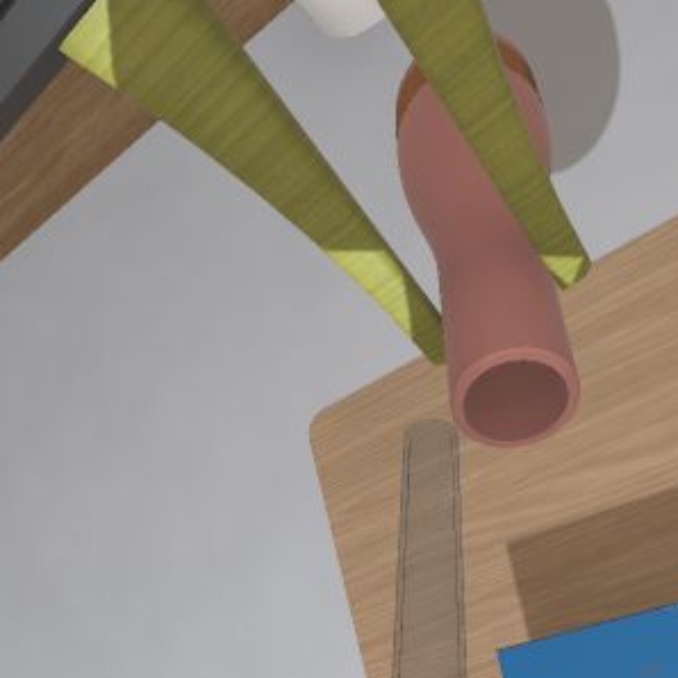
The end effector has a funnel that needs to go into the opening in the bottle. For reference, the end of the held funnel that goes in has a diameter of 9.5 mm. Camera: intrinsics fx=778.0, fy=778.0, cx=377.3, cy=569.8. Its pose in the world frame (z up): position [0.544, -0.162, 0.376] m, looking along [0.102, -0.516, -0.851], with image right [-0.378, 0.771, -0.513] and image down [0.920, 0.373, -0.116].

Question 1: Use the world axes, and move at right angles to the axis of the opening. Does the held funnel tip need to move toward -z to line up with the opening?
Yes
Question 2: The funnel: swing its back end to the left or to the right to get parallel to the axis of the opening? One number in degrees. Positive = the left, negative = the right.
-4
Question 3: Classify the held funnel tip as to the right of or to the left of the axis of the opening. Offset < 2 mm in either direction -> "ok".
Left
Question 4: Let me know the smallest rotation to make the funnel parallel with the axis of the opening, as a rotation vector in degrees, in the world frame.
[3, -8, 8]
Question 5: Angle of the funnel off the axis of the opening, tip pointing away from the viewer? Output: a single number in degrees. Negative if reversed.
-11
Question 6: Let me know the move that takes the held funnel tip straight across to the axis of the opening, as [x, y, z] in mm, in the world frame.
[-6.2, 9.6, -4.2]
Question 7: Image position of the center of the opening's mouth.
[515, 402]
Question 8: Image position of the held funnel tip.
[430, 435]
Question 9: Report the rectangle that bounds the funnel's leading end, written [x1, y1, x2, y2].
[403, 418, 458, 450]
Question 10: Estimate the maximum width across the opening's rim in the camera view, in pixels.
107
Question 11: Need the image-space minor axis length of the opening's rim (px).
79
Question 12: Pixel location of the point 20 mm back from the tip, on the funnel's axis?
[430, 563]
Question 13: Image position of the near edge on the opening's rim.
[512, 360]
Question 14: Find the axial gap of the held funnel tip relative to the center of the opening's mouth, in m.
0.0037
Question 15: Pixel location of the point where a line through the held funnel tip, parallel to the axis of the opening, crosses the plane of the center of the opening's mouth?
[429, 417]
